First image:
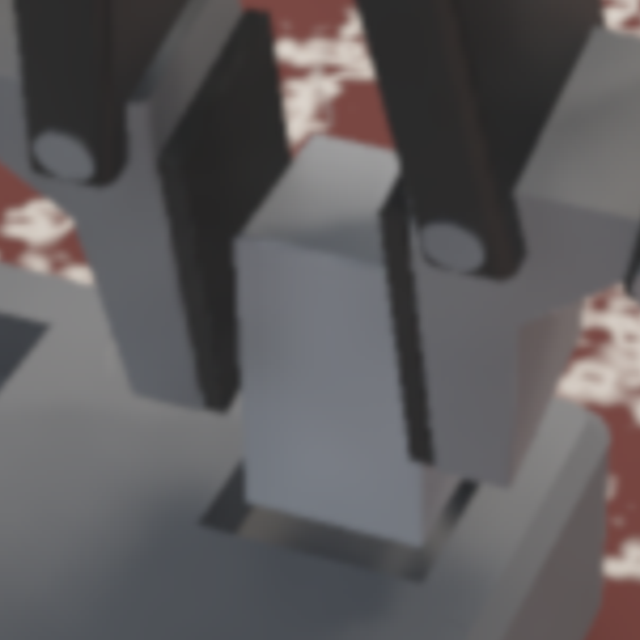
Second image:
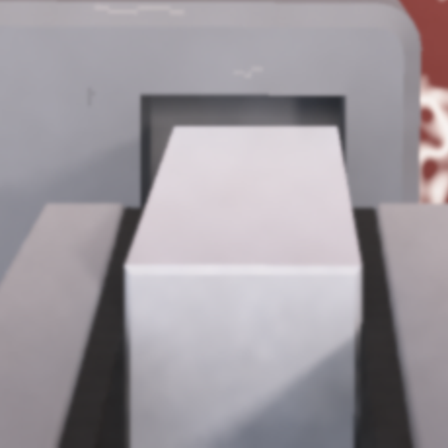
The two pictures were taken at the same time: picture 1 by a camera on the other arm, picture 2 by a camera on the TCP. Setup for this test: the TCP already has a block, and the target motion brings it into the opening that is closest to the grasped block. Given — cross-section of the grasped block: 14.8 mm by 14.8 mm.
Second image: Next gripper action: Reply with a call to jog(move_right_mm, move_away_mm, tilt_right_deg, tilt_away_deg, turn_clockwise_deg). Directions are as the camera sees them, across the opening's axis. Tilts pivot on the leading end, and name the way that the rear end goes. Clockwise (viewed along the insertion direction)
jog(-1.3, 0.0, 0, 0, 0)
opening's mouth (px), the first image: (354, 480)
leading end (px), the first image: (368, 471)
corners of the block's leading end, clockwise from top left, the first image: (321, 400), (480, 439), (417, 546), (253, 503)
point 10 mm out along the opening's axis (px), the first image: (353, 383)
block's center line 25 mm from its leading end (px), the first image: (365, 217)
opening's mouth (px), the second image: (242, 196)
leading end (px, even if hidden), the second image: (255, 204)
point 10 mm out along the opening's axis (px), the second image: (237, 246)
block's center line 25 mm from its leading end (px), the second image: (243, 370)
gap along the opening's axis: 1.4 mm
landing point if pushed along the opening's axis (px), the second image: (256, 197)
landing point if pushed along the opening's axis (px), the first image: (368, 485)

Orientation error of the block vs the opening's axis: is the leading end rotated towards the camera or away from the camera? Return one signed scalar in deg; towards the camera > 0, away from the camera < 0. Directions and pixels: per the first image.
0
